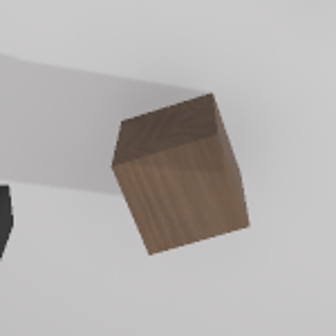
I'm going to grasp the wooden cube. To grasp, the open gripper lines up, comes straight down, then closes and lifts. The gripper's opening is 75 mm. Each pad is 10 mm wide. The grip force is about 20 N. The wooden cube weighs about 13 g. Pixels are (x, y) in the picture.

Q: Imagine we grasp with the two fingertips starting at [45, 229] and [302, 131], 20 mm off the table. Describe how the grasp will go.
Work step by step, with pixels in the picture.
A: Way in: clear.
The fingers overlap it by 8 mm from their tips.
Width at the pads: 27 mm
Once gripped, the pads press on it head-on.
Weight: about 13 g
Center of mass: [182, 170], 1 mm horizontally from the middle of where it's gripped
The pads can hold that.
Answer: It's held firmly, and lifts cleanly.
